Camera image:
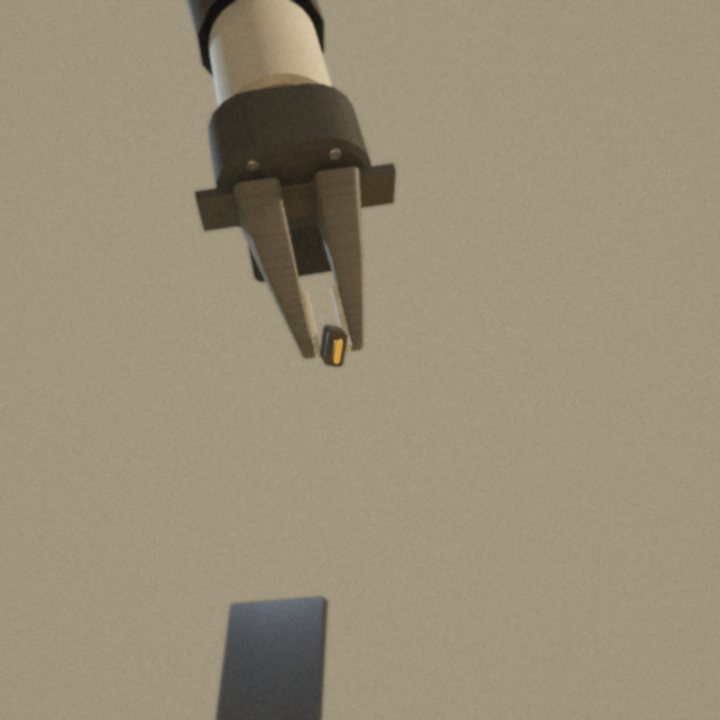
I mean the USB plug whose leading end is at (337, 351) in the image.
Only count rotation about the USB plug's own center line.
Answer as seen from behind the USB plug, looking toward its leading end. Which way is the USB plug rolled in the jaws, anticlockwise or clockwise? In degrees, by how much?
anticlockwise, 18°
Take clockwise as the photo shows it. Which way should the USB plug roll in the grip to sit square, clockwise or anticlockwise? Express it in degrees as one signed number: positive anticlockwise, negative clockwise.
18
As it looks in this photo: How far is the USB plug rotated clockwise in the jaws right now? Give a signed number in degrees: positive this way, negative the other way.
18
